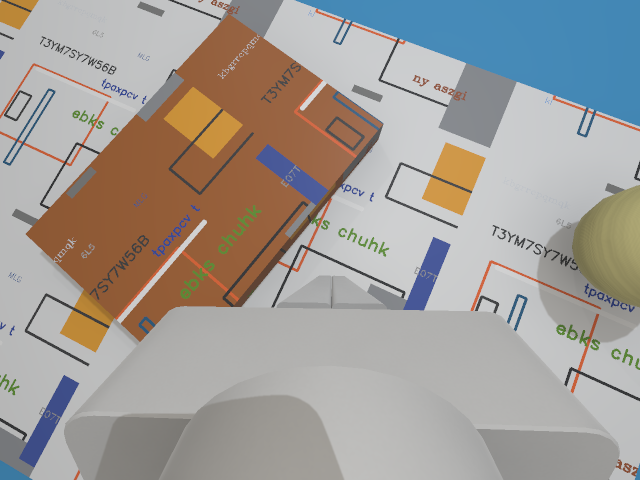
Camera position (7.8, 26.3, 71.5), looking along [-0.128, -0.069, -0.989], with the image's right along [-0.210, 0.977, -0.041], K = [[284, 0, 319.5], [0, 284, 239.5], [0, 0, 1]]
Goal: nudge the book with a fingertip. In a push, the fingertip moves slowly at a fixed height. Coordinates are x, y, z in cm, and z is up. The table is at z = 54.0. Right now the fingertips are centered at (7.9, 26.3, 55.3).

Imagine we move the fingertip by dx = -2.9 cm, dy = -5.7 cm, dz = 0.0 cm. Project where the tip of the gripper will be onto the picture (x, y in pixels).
(247, 212)

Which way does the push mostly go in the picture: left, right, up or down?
left

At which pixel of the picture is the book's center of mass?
(211, 184)

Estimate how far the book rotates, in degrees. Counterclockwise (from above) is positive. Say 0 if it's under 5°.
0

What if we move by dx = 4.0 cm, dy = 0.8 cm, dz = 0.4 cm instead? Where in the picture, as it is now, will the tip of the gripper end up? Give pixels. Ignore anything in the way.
(331, 359)

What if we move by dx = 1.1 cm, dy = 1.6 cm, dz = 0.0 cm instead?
(356, 307)

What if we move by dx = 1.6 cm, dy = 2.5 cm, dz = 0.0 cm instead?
(370, 319)

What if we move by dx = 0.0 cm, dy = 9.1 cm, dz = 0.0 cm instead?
(496, 317)
